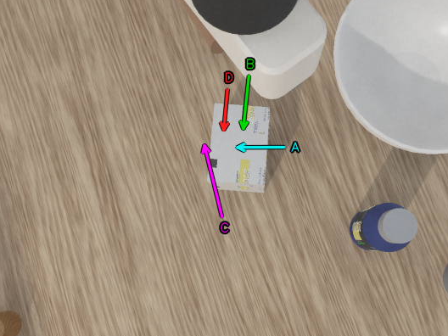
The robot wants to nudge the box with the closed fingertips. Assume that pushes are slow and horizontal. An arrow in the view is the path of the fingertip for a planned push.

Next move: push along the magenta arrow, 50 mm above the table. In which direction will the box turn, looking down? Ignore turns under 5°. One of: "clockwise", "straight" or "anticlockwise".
clockwise
